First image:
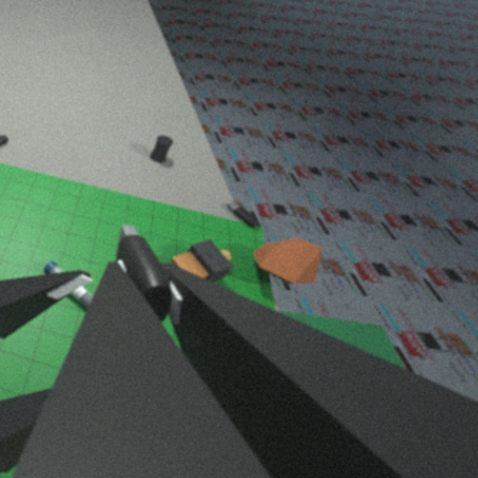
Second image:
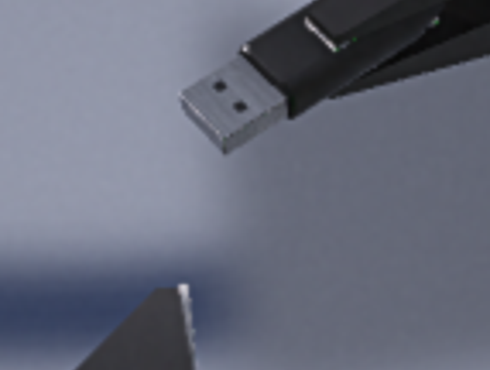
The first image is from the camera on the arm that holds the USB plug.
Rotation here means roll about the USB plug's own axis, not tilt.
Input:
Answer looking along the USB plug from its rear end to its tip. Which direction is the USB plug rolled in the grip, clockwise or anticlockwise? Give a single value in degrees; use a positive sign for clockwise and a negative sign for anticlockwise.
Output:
6

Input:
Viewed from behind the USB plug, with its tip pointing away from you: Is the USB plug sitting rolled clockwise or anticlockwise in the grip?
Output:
Clockwise

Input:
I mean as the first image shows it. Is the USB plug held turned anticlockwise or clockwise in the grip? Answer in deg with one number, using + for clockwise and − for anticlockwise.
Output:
6
